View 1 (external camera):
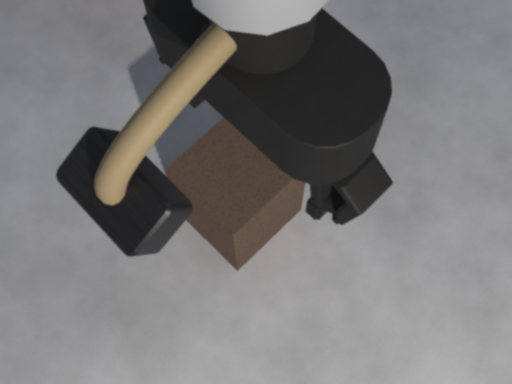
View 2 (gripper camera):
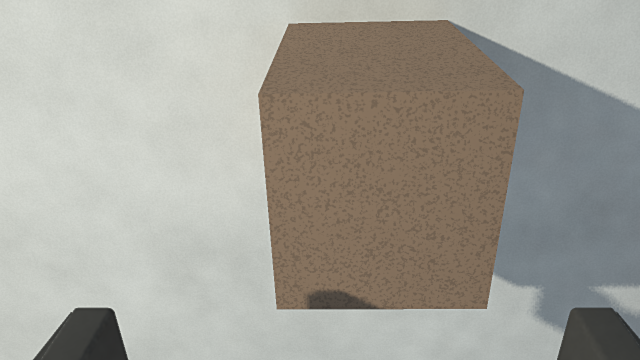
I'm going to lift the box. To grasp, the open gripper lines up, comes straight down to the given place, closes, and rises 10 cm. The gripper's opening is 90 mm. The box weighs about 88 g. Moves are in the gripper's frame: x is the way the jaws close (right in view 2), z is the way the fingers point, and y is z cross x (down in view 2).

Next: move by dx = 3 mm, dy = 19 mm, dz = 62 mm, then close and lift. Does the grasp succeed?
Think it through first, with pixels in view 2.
Open fingertips: [213, 250] and [481, 248]
Their height above the table: 62 mm
Way in: clear.
The fingers overlap it by 25 mm from their tips.
Width at the pads: 61 mm
Once gripped, the pads press on it head-on.
Weight: about 88 g
Center of mass: [373, 145], 30 mm horizontally from the middle of where it's gripped
The pads can hold that.
Answer: Yes

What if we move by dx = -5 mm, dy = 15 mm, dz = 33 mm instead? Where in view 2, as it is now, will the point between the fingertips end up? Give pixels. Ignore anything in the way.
[319, 297]

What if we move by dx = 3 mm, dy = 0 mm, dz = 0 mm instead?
[355, 348]

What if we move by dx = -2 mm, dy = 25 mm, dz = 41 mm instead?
[332, 304]

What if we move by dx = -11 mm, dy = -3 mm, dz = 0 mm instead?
[284, 339]

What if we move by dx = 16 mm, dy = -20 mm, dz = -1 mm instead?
[426, 274]

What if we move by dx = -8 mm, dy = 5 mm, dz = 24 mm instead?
[305, 289]
